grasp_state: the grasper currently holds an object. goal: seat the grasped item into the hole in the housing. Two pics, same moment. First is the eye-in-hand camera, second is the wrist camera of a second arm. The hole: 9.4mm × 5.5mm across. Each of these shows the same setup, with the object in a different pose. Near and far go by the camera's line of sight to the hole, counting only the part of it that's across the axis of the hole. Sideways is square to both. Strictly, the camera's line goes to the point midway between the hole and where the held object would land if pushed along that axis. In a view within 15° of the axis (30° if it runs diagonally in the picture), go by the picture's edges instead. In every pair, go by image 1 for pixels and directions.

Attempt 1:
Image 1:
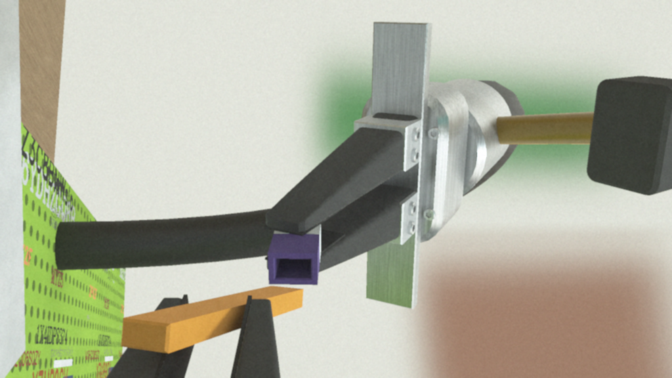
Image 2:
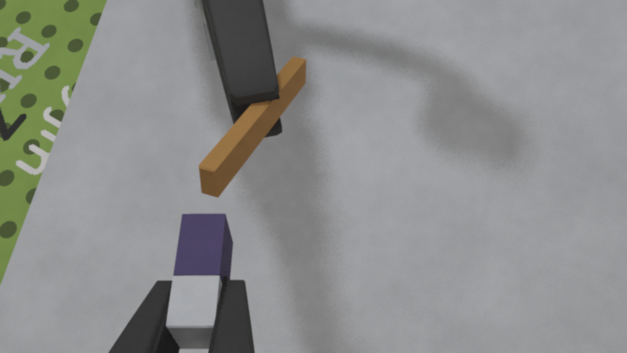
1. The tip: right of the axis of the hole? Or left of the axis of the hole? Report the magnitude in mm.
0.1 mm left
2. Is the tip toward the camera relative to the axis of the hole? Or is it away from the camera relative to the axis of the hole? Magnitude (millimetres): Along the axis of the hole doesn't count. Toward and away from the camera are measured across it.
1.6 mm away
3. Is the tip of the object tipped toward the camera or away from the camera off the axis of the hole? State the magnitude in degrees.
18° away
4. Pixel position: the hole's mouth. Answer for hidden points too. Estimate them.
[292, 269]

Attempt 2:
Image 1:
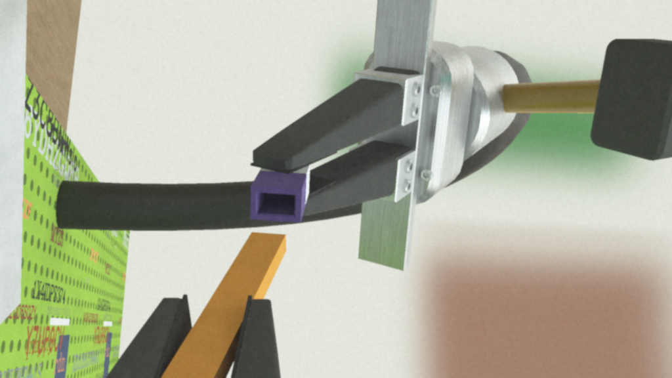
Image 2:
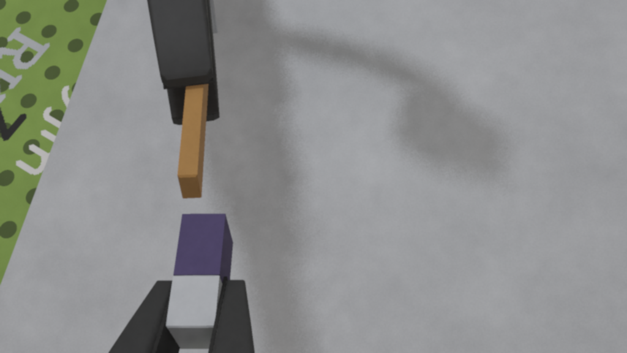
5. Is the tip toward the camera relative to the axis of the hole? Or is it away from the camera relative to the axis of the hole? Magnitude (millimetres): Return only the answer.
5.1 mm away
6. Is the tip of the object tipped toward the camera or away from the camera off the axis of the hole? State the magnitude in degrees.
6° toward
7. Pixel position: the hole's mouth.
[275, 204]

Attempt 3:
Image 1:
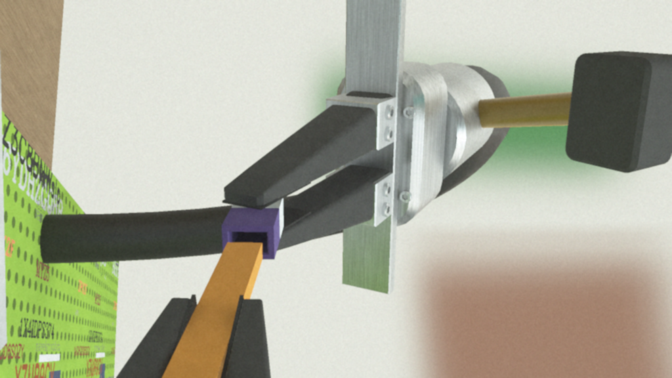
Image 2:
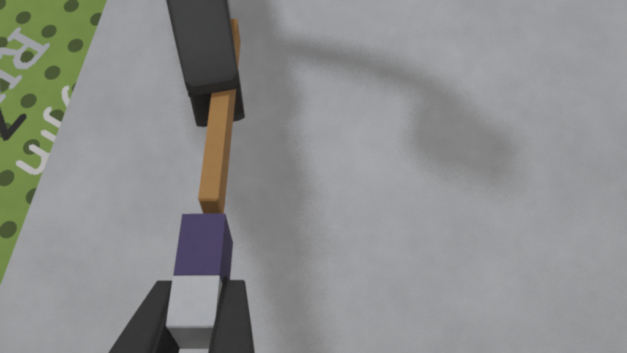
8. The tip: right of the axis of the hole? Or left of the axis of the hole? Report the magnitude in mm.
0.0 mm
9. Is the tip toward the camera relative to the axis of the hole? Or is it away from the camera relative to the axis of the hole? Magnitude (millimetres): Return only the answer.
0.0 mm
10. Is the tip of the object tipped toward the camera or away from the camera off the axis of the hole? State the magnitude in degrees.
0°
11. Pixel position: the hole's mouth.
[248, 242]
